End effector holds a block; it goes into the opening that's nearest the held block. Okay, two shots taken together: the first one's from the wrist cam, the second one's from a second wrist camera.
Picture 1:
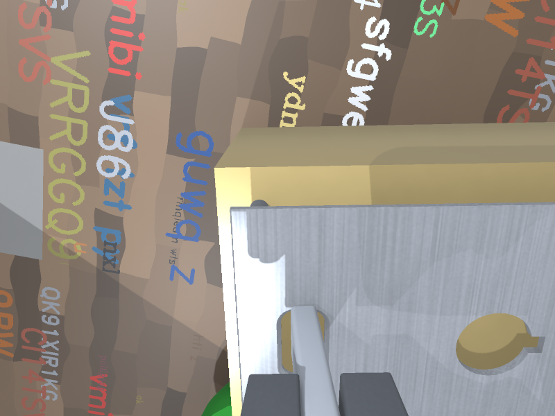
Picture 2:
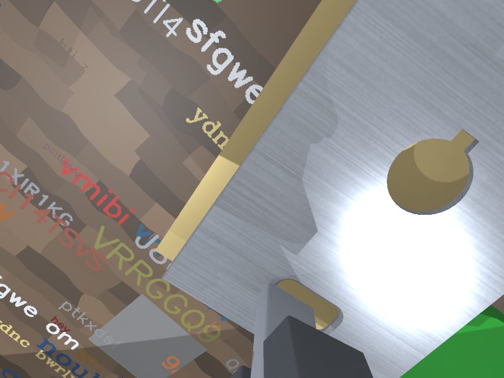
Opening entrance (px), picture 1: [303, 346]
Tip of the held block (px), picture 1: [303, 332]
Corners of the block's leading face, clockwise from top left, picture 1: [290, 306], [316, 305], [316, 356], [291, 357]
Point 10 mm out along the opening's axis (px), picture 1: [304, 375]
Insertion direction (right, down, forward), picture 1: [0.02, -0.33, 0.94]
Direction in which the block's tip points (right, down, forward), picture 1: [-0.04, -0.34, 0.94]
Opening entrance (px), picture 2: [303, 309]
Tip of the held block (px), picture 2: [285, 303]
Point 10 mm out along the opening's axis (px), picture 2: [303, 336]
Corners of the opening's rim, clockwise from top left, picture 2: [285, 277], [344, 315], [319, 339], [262, 303]
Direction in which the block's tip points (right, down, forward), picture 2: [0.07, -0.34, 0.94]
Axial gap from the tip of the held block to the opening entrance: 2 mm
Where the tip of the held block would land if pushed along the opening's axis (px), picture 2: [286, 298]
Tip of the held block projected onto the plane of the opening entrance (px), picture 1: [303, 326]
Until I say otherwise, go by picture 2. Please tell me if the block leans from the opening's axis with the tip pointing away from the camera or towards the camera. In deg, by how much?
Away, 2 degrees
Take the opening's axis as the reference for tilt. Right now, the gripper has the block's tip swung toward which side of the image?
Left
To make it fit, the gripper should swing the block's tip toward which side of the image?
Right
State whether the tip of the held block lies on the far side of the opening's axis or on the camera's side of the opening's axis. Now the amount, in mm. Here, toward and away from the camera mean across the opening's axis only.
Camera's side, 3 mm
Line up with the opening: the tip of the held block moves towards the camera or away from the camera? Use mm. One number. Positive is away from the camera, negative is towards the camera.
3
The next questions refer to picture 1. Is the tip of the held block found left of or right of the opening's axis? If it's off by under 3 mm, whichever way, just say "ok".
ok
